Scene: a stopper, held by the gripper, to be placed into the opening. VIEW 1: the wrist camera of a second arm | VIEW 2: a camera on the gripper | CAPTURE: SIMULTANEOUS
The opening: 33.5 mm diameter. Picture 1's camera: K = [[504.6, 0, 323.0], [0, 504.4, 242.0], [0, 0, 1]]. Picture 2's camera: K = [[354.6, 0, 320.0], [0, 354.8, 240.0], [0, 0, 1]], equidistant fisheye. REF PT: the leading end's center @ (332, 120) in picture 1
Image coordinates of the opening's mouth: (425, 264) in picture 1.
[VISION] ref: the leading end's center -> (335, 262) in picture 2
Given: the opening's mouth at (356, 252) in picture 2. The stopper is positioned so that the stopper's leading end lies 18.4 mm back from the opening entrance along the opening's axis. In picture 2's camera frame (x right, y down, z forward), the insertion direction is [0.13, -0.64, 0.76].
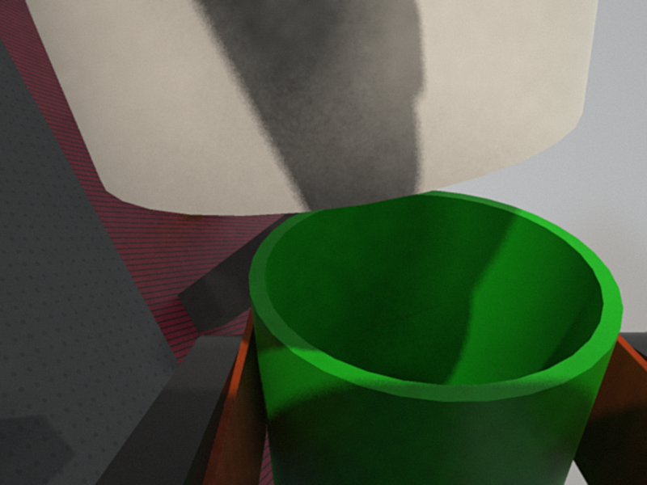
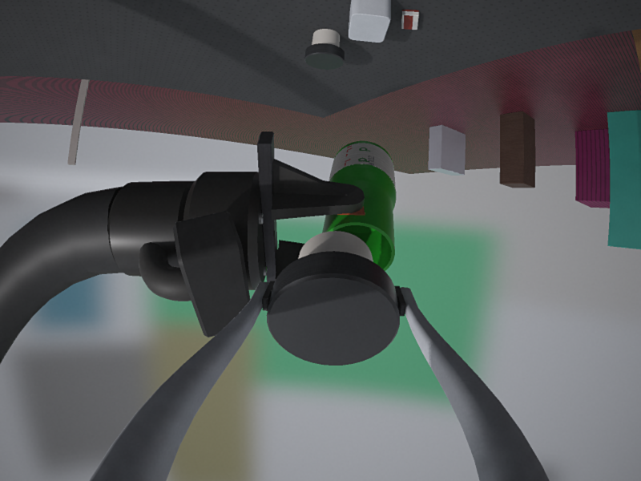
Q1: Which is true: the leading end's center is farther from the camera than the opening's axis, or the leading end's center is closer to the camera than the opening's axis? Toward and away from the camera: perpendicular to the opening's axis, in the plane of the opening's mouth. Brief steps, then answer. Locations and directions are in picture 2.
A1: Picture 2: leading end at (335, 262), opening at (356, 252)
Picture 1: leading end at (332, 120), opening at (425, 264)
Let g be the gap along the axis, d the offset away from picture 2's camera, and s the offset to the right in picture 2
s ≈ -9.1 mm
In picture 2 it looks 4.8 mm out along the axis: 0.67 g + 0.75 d + 0.03 s = 4.8
In picture 1 it looks -7.3 mm across the axis (right is positive): 0.97 d - 0.23 s = -7.3
Solving: g = 18.4 mm, d = -9.7 mm
Answer: Closer

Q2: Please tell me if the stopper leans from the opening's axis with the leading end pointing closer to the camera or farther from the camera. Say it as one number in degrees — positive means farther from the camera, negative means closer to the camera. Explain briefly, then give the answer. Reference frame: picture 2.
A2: If it were straight, the stopper would be seen about 44° from end-on
It's seen about 37° from end-on
Its tail end leans 44 - 37 = 7° closer to the camera, so its leading end points farther from the camera
Answer: 7

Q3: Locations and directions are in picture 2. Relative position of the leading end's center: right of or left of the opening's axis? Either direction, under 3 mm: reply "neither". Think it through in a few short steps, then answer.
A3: Leading end at (335, 262), opening at (356, 252)
Gap along the axis ≈ 18.4 mm
Pushed straight in, it lands at (339, 235)
Its miss has a component of 19.2 px left
Scale that way ≈ 2.12 px/mm
Offset = 19.2 / 2.12 = 9.1 mm
Answer: Left

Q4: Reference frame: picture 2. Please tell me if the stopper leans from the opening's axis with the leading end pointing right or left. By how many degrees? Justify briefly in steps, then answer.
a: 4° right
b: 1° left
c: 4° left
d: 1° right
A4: Leading end at (335, 262)
30 mm back along its center line: (333, 312)
If it were straight, that would be at (327, 318)
The difference has a component of 5.8 px right
At about 2.76 px/mm, that's 5.8 / 2.76 = 2.1 mm
Its tail end leans asin(2.1 / 30) = 4° that way, so its leading end points left
Answer: c
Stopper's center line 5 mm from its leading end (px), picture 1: (321, 44)
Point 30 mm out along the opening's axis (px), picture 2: (352, 300)
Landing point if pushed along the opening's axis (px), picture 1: (335, 323)
